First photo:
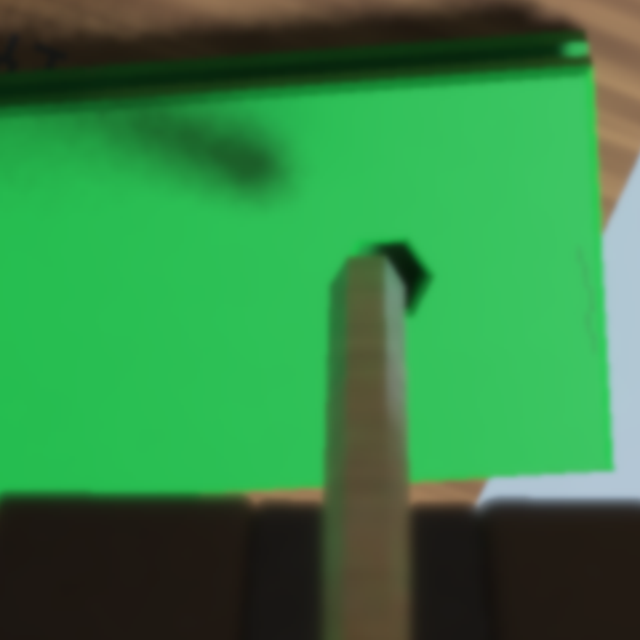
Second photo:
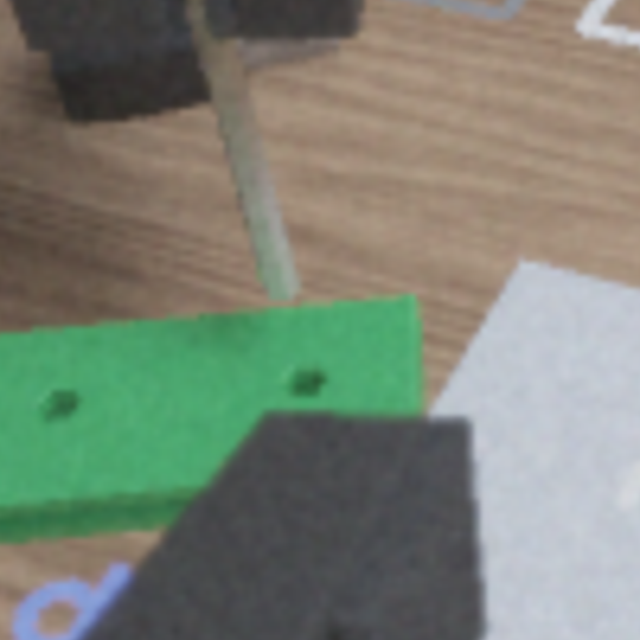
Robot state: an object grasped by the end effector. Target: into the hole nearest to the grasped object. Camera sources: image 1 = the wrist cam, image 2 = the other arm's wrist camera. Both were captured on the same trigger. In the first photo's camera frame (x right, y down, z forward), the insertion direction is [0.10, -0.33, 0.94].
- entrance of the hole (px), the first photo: [385, 279]
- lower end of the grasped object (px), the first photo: [366, 284]
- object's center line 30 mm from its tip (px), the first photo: [366, 597]
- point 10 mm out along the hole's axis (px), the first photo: [386, 359]
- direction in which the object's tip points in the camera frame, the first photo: [0.10, -0.35, 0.93]
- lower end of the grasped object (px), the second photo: [282, 290]
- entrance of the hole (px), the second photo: [303, 379]
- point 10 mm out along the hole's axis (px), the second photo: [285, 308]
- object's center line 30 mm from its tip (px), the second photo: [218, 49]
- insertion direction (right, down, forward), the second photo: [0.03, 0.72, 0.70]
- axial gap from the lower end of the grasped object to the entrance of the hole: 9.0 mm
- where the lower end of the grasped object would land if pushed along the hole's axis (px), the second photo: [298, 354]
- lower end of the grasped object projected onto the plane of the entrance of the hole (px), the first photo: [366, 216]

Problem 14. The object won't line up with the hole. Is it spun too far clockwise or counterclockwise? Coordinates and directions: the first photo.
It's spun 4° too far clockwise.

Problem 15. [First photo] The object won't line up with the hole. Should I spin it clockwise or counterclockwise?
Spin it 4° counterclockwise.

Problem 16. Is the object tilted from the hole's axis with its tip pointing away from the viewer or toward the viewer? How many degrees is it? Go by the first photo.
toward, 1°

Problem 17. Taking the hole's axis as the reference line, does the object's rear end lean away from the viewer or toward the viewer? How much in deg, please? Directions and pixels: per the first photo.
away, 1°

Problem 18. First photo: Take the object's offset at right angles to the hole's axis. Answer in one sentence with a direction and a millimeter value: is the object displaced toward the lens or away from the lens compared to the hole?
It is displaced 3.3 mm toward the lens.
